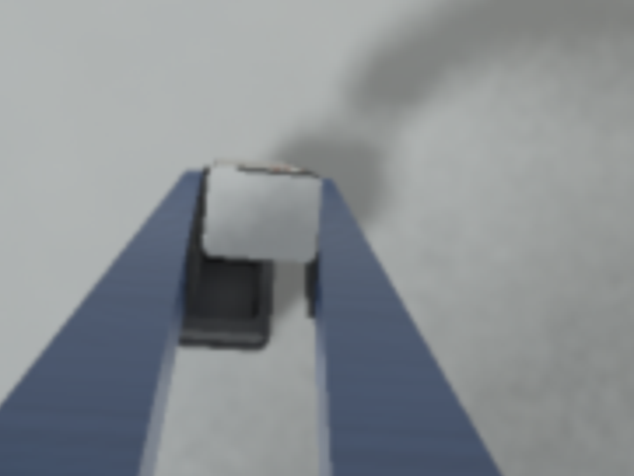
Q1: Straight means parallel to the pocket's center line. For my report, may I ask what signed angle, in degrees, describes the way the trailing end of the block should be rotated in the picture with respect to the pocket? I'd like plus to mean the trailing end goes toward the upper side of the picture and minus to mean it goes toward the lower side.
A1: +15°

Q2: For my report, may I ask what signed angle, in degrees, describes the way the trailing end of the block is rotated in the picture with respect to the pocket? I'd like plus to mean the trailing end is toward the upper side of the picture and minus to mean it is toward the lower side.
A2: -15°

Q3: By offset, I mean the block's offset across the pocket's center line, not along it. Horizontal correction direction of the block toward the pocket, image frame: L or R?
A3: L

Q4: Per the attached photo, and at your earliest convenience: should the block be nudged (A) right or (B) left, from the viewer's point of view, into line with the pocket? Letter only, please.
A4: B

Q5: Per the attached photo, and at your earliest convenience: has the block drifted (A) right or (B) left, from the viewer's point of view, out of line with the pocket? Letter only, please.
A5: A

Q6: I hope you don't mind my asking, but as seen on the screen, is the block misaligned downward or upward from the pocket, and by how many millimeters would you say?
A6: Upward, 17.3 mm
